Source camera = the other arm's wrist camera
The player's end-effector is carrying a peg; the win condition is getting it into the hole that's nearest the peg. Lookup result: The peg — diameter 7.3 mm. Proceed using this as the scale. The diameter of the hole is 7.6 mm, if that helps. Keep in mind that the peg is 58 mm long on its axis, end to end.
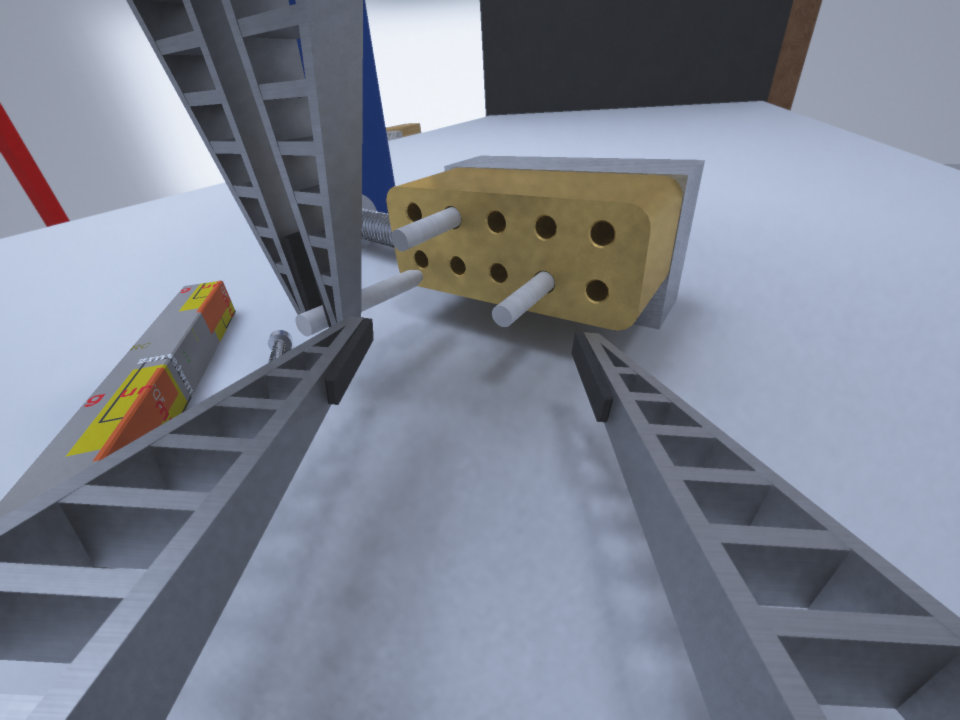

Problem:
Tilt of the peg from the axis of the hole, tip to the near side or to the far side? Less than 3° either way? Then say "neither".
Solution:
far side
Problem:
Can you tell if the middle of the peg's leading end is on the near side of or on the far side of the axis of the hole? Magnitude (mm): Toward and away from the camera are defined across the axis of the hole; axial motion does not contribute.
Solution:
near side, 1 mm
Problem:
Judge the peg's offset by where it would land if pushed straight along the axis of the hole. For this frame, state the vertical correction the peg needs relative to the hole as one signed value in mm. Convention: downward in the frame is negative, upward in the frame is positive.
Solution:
+5 mm
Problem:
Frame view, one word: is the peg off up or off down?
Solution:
down
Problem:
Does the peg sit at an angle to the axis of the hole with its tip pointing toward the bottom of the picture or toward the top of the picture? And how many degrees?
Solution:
down, 3°
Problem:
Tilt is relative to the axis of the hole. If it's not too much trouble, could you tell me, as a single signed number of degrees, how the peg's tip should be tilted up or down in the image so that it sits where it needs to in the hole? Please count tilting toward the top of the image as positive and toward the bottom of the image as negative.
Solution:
+3°
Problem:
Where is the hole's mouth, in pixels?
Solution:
(420, 259)
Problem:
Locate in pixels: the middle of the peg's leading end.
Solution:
(418, 275)
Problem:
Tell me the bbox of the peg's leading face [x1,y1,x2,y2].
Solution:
[413, 269, 423, 281]
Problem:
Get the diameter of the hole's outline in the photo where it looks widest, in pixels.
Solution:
18 px
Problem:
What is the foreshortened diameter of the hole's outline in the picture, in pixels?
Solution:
12 px
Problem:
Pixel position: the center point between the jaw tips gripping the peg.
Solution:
(332, 331)
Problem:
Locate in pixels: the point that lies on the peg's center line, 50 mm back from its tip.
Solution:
(323, 316)
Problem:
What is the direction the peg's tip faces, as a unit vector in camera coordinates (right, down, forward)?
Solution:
[0.52, -0.41, 0.75]
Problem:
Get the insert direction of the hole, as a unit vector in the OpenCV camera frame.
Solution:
[0.55, -0.48, 0.68]
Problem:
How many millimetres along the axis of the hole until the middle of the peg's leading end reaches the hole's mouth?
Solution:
6 mm
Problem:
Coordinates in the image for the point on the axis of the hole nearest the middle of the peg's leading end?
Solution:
(410, 264)
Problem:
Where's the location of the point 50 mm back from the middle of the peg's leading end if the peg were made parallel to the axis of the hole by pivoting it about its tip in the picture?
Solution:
(322, 328)
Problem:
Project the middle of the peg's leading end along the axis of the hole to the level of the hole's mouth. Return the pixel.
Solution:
(428, 270)
